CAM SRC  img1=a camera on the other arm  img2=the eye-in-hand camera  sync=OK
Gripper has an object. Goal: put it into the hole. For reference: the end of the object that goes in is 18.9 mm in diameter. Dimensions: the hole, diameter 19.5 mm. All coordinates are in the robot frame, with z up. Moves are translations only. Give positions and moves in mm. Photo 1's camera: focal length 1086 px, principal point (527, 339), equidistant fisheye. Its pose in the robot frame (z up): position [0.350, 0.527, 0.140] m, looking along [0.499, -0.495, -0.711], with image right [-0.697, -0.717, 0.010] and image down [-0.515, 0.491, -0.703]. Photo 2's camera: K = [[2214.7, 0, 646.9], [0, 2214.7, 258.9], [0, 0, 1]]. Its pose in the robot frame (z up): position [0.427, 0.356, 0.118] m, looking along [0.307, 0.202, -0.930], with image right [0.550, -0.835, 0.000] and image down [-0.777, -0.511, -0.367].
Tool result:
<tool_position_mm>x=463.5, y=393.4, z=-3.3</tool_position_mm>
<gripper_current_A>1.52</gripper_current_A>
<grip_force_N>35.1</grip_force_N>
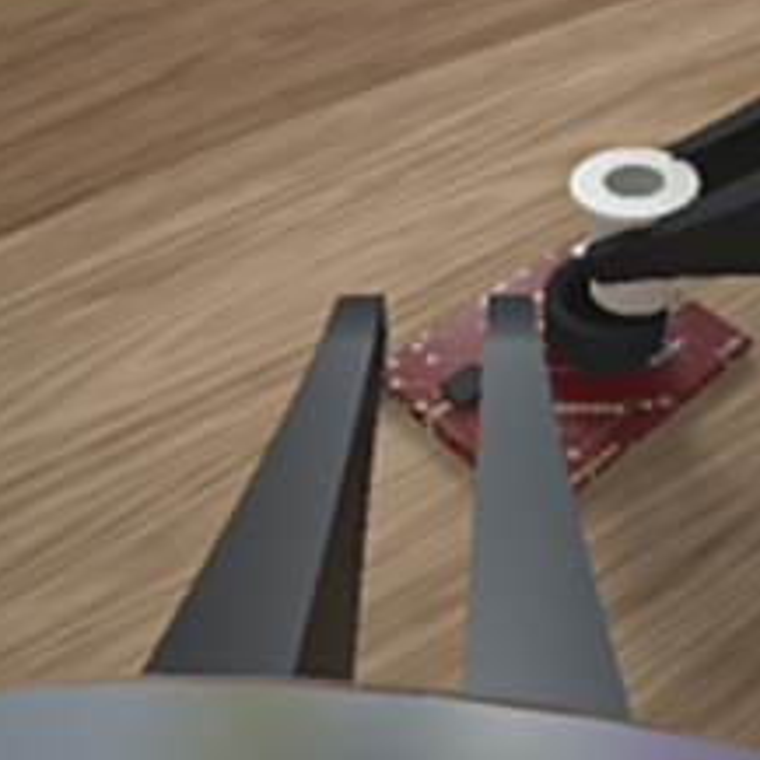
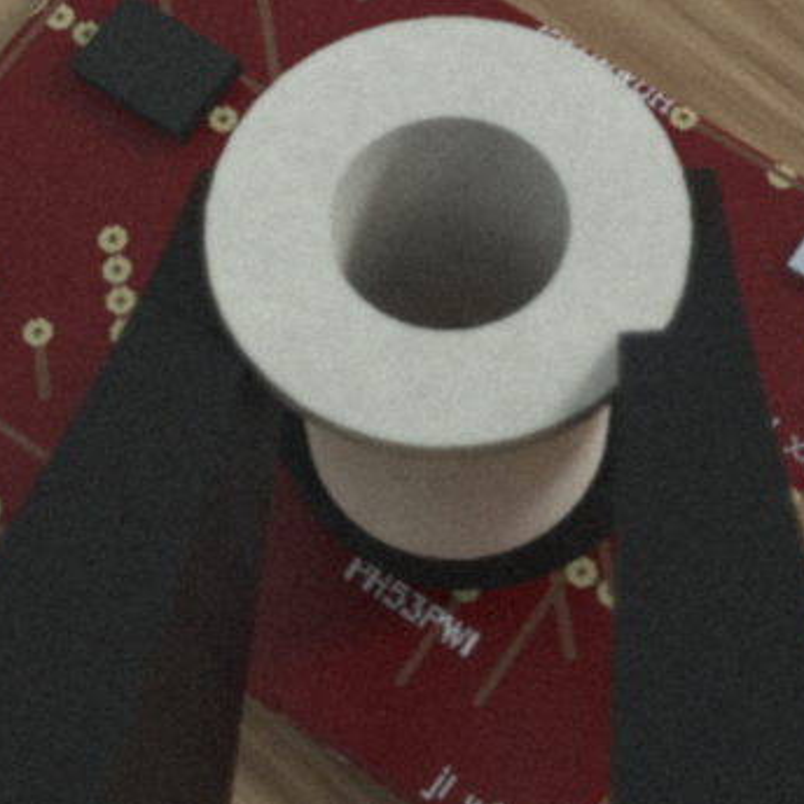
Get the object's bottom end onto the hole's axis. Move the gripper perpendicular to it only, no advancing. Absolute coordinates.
x=468.4, y=396.8, z=-3.3
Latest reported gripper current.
1.52 A
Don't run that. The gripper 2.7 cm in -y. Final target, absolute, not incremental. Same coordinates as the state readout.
x=463.5, y=366.4, z=-3.3
